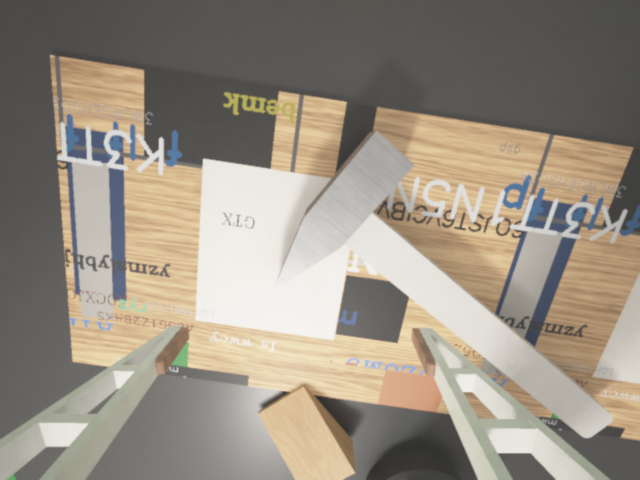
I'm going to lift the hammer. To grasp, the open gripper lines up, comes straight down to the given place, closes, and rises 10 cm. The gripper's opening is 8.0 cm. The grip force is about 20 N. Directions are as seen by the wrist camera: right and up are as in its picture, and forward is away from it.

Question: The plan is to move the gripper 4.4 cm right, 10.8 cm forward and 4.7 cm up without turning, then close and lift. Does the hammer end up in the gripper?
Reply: No

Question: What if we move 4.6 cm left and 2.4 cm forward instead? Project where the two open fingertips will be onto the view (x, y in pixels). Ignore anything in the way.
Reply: (106, 316) and (289, 317)

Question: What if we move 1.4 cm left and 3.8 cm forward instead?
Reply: (191, 309) and (359, 310)

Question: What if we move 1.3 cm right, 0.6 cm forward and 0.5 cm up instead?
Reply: (230, 315) and (441, 316)

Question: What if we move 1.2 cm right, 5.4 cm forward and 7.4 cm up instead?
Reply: (252, 163) and (406, 162)

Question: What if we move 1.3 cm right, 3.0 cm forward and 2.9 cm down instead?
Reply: (243, 377) and (421, 378)

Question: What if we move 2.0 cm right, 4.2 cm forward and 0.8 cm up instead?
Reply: (264, 293) and (429, 293)
